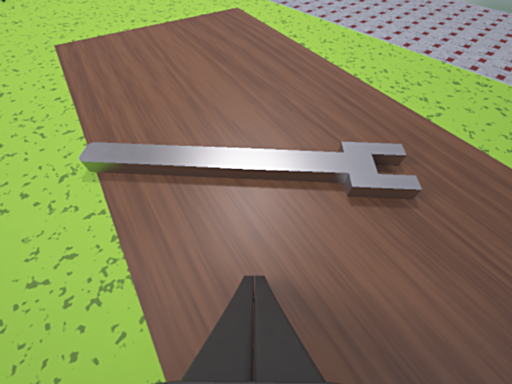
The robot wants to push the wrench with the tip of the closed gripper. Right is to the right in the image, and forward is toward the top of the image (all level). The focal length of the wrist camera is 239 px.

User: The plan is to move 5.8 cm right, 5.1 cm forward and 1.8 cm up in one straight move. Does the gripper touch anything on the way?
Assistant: No.

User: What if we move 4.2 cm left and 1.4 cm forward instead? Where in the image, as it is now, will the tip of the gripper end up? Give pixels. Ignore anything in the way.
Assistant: [174, 250]

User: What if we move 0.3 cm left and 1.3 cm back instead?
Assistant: [246, 307]

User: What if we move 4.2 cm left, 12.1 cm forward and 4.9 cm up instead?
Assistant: [187, 56]

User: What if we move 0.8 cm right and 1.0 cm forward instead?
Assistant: [269, 259]
